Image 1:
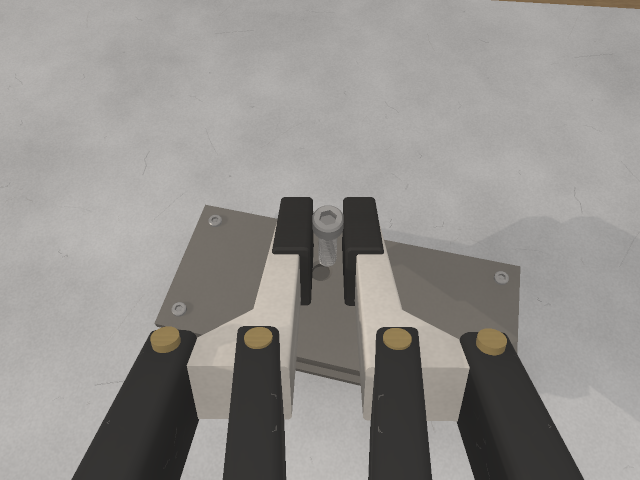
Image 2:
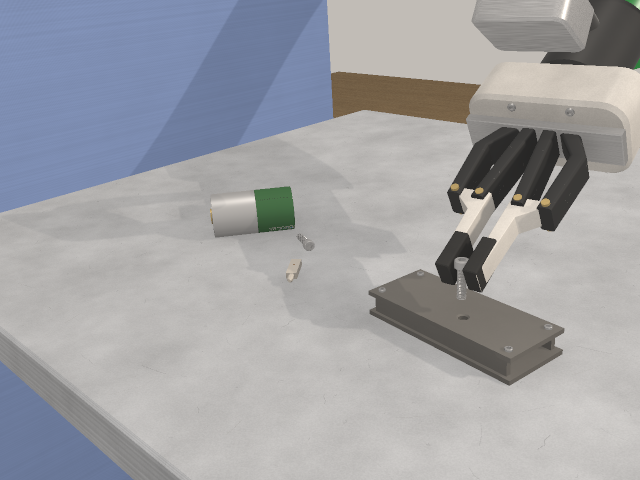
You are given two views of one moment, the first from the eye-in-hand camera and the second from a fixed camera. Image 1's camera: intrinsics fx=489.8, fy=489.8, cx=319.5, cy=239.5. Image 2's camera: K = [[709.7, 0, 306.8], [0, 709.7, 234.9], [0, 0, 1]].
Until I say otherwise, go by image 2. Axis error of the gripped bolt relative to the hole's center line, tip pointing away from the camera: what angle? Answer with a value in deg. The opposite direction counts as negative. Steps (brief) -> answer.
If it were straight, the gripped bolt would be seen about 63° from end-on
It's seen about 64° from end-on
Its top leans 64 - 63 = 1° further from the camera, so its tip points nearer to the camera
So: -1

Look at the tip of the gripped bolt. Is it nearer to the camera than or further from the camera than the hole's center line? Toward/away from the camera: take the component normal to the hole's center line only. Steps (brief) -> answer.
Image 2: tip at (461, 298), hole at (463, 317)
Image 1: tip at (327, 259), hole at (321, 270)
Let g be the gap along the axis, d the offset away from image 2's camera, and s the offset to the right in image 2
s ≈ -1.0 mm
In image 2 it looks 9.7 mm out along the axis: 0.88 g + 0.48 d = 9.7
In image 1 it looks 3.1 mm out along the axis: 0.45 g - 0.8 d - 0.4 s = 3.1
Solving: g = 9.8 mm, d = 2.2 mm
So: further

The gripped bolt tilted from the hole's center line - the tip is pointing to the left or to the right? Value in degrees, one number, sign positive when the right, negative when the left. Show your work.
Tip at (461, 298)
20 mm back along its center line: (461, 262)
If it were straight, that would be at (461, 263)
The difference has a component of 0.0 px to the right
At about 2.0 px/mm, that's 0.0 / 2.0 = 0.0 mm
Its top leans asin(0.0 / 20) = 0° that way
So: 0

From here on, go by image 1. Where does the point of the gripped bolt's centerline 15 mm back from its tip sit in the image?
(327, 232)

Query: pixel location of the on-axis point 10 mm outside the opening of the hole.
(320, 254)

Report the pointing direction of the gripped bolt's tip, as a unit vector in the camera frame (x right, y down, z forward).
[0.01, 0.49, 0.87]

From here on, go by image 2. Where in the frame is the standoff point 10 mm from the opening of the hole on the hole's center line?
(463, 299)

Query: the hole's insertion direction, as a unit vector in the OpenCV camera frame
[0.07, 0.93, 0.37]

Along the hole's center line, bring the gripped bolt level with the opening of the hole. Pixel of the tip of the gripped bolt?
(461, 314)

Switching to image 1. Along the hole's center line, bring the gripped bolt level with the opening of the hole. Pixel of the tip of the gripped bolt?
(327, 274)

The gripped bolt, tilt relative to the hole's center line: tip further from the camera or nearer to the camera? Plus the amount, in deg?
1° further

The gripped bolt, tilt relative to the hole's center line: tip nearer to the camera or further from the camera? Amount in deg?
1° further
